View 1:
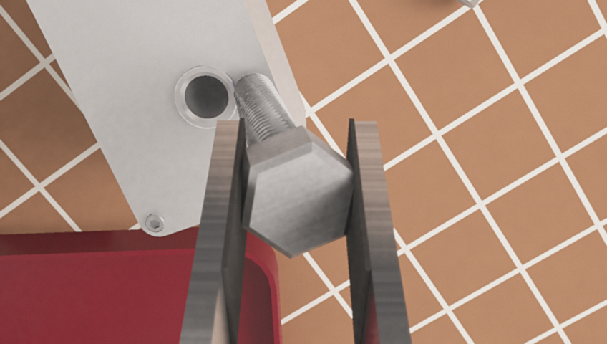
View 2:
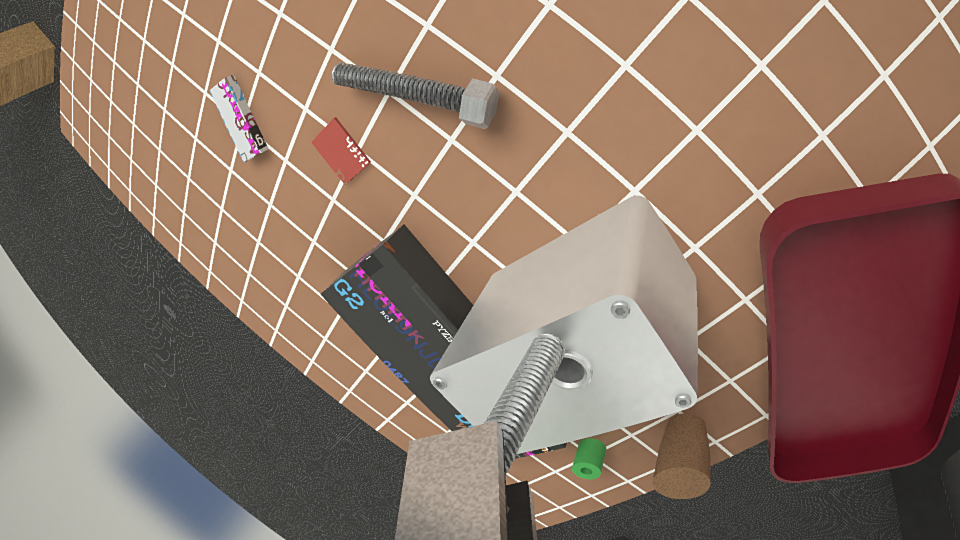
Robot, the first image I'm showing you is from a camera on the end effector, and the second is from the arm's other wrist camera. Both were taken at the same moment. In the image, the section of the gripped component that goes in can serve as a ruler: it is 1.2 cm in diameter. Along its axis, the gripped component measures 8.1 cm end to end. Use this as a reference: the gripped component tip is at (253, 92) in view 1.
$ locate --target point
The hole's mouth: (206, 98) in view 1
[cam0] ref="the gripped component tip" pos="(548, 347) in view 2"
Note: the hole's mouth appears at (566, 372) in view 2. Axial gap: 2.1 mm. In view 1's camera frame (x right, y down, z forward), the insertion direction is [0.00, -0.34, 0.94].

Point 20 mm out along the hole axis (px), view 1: (195, 115)
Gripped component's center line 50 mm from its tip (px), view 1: (277, 146)
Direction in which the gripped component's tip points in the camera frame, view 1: [-0.17, -0.36, 0.92]
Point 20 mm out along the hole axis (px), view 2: (553, 413)
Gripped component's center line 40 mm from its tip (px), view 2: (509, 420)
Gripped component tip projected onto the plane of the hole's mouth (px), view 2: (550, 343)
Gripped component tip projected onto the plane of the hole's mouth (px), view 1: (254, 90)
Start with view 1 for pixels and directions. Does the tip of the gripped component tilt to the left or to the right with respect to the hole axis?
Left
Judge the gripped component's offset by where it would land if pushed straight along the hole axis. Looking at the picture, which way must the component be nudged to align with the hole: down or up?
Down
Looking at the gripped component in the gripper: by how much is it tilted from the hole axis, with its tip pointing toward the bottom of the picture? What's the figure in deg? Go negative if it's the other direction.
-1.1
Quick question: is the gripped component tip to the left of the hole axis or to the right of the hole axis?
Right
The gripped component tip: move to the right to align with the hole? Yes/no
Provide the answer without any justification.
No
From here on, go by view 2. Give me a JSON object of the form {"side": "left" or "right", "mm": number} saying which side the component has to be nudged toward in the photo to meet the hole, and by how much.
{"side": "right", "mm": 8.8}
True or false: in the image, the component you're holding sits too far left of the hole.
True
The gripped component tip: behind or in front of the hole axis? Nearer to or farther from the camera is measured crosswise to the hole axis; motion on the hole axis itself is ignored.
In front
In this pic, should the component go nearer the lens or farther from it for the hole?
Farther
